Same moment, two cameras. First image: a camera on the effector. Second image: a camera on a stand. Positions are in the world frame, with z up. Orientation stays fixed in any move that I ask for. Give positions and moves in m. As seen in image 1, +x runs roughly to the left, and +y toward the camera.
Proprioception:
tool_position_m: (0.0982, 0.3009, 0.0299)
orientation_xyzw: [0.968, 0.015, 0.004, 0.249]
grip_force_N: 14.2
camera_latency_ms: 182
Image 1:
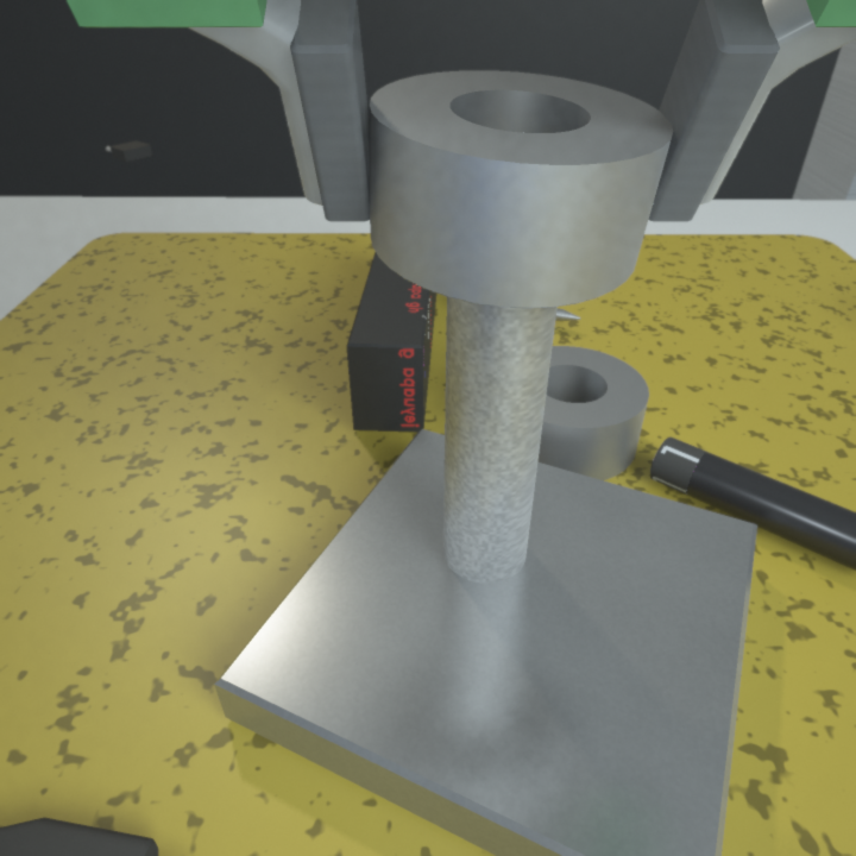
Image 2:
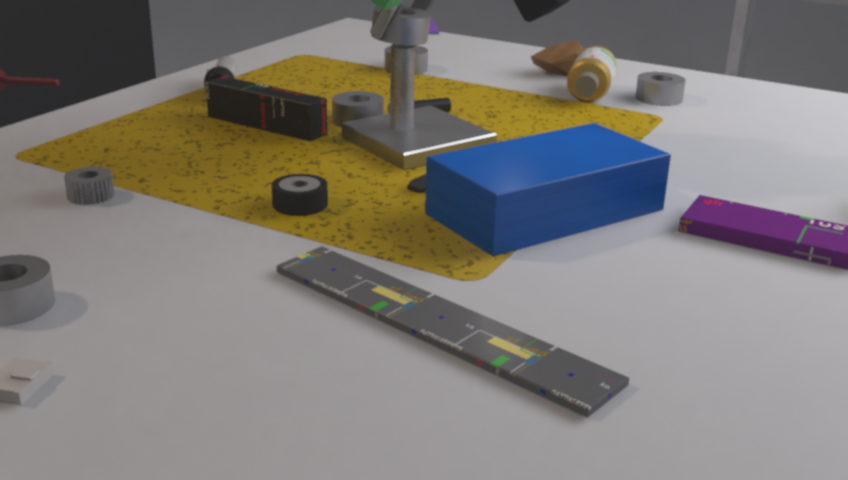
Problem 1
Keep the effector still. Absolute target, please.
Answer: (0.0982, 0.3009, 0.0299)

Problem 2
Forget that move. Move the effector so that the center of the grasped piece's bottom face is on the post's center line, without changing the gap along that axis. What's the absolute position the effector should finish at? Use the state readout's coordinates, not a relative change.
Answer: (0.0979, 0.3034, 0.0299)
